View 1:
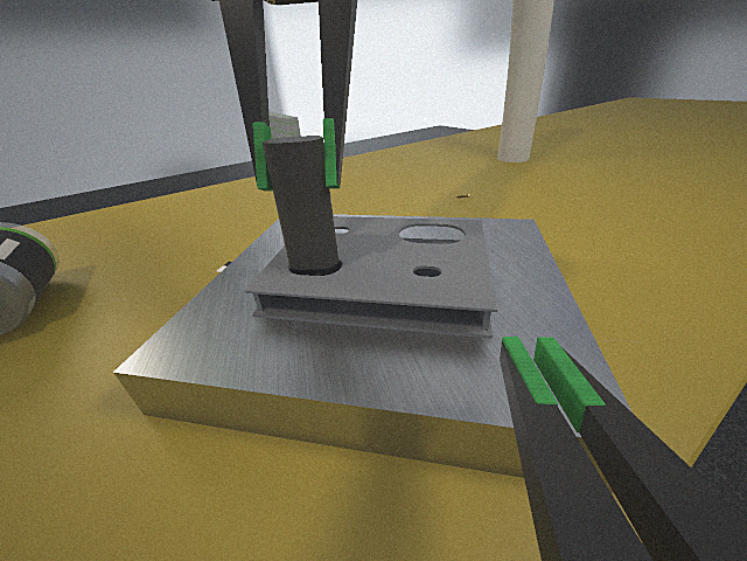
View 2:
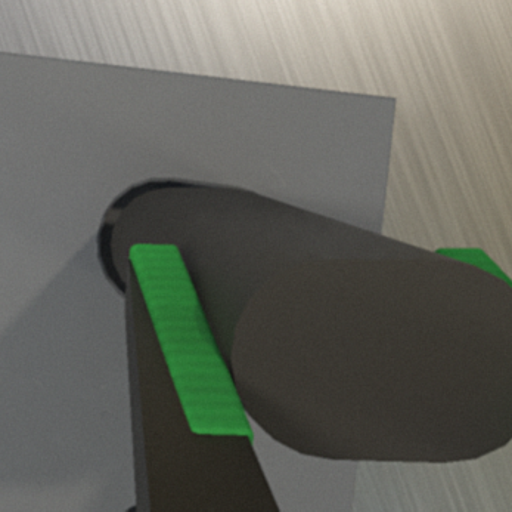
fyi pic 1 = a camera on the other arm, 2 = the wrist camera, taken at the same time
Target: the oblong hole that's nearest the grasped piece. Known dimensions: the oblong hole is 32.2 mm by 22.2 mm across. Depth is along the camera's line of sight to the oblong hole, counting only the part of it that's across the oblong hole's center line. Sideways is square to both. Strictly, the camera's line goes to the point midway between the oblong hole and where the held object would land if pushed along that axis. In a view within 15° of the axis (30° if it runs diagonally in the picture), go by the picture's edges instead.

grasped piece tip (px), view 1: (314, 261)
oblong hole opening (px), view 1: (315, 265)
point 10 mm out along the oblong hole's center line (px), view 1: (312, 250)
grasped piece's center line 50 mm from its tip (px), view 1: (299, 175)
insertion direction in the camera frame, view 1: [0.05, 0.83, 0.55]
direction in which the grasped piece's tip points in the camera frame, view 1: [0.06, 0.85, 0.52]
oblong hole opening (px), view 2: (194, 249)
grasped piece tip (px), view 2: (200, 246)
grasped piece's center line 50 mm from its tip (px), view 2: (316, 317)
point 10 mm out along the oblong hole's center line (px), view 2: (210, 257)
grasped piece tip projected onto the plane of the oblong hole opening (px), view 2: (195, 244)
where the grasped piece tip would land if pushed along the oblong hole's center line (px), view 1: (314, 265)
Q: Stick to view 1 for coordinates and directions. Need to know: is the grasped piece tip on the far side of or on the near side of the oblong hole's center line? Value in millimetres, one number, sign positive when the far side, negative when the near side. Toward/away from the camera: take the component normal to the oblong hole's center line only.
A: -0.8
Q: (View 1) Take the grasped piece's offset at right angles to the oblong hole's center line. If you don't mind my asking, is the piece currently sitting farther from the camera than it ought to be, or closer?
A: closer
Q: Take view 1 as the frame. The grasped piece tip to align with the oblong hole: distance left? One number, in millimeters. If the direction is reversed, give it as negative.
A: -0.4
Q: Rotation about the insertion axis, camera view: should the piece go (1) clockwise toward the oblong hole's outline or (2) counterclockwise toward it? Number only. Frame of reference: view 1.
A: 1
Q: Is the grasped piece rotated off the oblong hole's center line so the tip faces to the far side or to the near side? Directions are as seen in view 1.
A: near side
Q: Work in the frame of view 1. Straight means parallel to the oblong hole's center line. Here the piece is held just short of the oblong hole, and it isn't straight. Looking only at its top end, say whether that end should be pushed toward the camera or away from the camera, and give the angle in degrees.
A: Toward the camera, 2°
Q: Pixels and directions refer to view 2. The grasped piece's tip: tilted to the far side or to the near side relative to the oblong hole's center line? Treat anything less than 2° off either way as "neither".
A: neither
